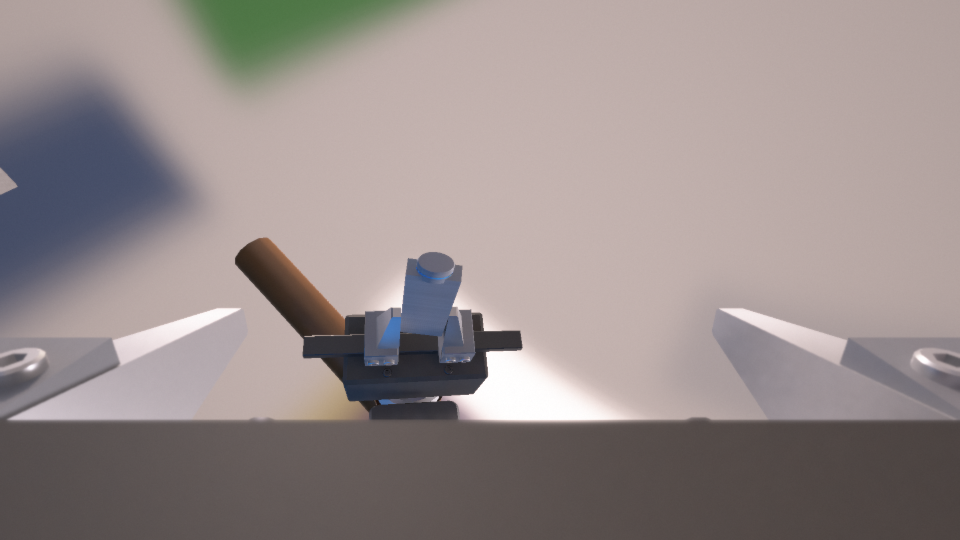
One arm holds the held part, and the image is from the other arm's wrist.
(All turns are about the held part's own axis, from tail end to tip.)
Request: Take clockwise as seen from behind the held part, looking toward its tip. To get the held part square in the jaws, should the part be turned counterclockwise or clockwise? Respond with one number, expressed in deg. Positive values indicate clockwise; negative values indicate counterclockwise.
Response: 8
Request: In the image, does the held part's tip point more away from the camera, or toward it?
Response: toward
